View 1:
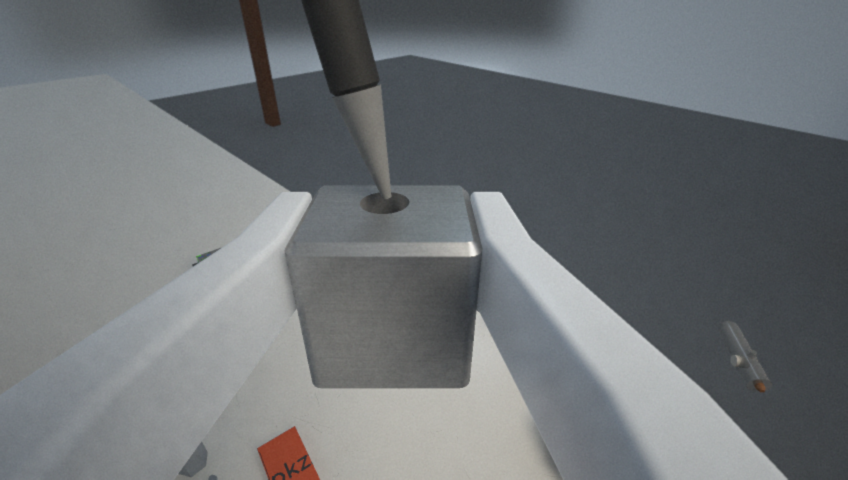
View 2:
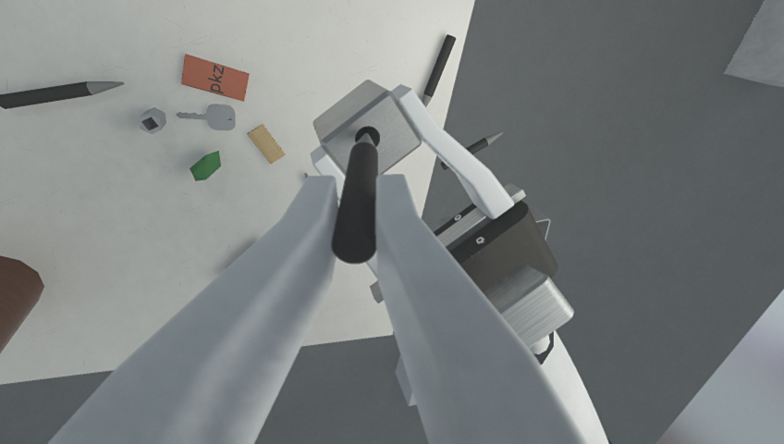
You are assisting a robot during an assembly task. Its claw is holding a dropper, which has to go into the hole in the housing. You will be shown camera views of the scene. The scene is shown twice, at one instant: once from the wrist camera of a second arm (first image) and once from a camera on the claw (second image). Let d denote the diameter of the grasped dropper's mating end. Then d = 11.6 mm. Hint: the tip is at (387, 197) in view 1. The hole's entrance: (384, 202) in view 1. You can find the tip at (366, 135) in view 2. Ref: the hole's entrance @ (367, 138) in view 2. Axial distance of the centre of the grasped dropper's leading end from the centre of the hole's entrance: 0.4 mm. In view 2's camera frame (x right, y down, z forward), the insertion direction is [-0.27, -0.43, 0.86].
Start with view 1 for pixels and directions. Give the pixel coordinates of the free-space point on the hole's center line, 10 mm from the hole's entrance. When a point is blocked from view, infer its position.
(382, 164)

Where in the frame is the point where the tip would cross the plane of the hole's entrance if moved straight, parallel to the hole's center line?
(387, 199)

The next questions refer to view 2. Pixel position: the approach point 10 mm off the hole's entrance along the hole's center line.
(372, 144)

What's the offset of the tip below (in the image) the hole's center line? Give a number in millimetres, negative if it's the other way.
-1.9

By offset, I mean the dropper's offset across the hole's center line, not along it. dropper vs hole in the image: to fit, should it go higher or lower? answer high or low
low

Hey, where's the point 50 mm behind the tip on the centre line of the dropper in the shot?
(361, 177)

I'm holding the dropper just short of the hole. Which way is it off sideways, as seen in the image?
Left.

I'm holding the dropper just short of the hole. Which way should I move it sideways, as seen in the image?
Right.

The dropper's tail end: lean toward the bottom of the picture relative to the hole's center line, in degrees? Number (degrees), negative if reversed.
2

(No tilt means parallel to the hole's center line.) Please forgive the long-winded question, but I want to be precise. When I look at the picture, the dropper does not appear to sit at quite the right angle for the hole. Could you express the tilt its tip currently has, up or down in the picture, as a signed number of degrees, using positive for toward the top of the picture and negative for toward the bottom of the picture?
+2°

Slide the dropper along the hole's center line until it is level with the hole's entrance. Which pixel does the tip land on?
(366, 135)

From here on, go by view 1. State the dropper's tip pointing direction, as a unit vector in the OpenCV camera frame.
[0.23, 0.89, 0.39]

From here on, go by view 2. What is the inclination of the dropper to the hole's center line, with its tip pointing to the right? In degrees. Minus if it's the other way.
15

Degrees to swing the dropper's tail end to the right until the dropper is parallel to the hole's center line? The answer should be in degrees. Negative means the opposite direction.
15
